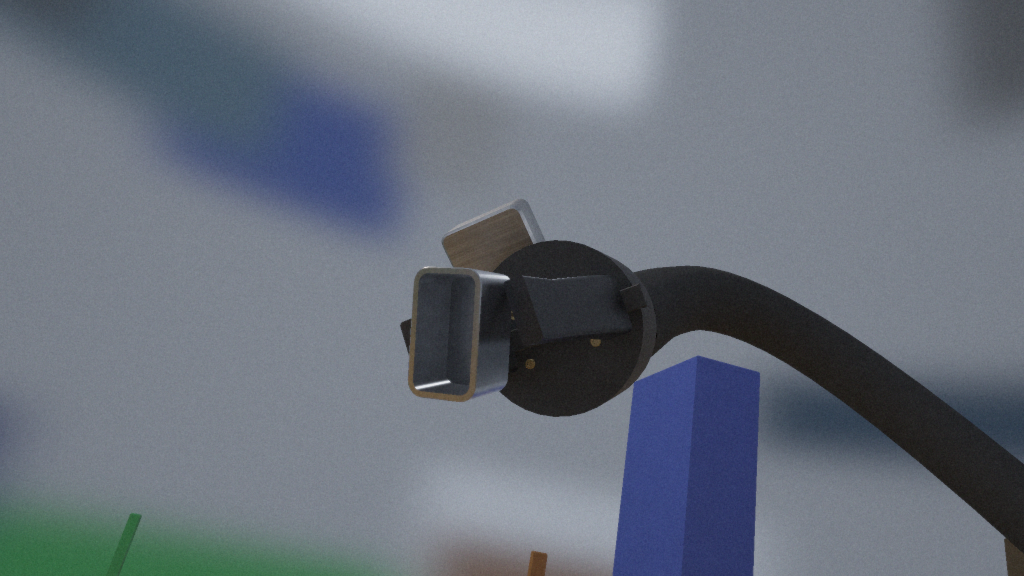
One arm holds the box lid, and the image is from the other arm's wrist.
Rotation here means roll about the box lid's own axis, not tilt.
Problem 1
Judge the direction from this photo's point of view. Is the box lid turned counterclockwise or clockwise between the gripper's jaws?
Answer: clockwise
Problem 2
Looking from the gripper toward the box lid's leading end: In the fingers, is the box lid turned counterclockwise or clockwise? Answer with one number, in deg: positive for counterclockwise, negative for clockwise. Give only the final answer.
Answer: 23
